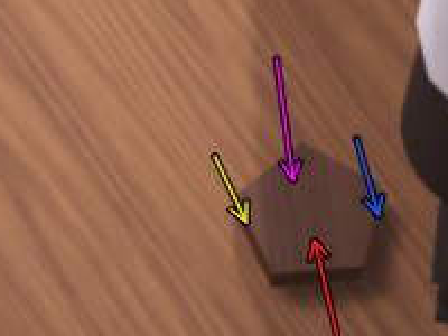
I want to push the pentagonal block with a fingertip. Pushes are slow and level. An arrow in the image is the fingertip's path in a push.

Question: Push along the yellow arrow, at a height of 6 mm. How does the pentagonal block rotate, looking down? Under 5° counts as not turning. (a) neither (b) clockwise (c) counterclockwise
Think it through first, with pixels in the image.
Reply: The push goes from (214, 155) to (246, 221).
In the image, it goes mostly down.
The center of mass is at (309, 219).
The push's line passes left of the center of mass.
Pushing down, left of the center of mass, turns it counterclockwise.
Answer: c
